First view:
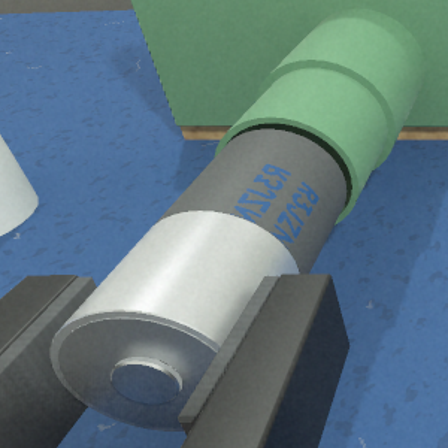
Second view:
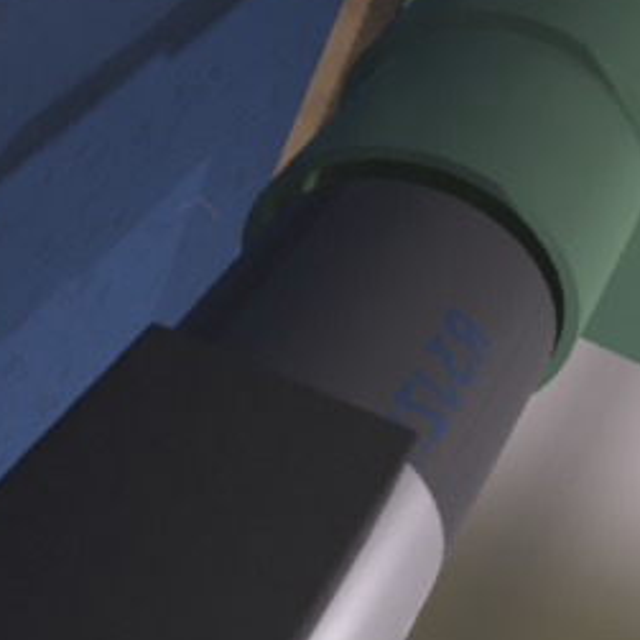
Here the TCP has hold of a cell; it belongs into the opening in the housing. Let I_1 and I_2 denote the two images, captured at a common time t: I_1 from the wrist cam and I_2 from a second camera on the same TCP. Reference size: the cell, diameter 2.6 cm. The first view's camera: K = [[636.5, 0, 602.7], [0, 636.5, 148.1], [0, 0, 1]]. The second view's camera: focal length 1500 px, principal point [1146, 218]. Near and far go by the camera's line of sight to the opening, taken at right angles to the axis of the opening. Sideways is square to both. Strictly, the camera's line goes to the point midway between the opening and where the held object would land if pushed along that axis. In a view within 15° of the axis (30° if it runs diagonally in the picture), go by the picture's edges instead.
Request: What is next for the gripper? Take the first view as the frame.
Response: It's lined up and straight, so push it straight in.
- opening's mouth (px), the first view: [287, 178]
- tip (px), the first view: [283, 181]
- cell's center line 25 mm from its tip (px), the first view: [229, 260]
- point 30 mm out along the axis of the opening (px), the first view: [220, 274]
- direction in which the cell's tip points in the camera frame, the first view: [-0.04, -0.52, 0.86]
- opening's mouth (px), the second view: [413, 288]
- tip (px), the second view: [408, 302]
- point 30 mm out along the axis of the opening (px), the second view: [255, 517]
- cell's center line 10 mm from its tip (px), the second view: [361, 370]
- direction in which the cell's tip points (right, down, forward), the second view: [-0.03, -0.52, 0.85]
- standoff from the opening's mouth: 2 mm
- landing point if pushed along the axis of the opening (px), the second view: [416, 290]
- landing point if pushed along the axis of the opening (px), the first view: [287, 176]
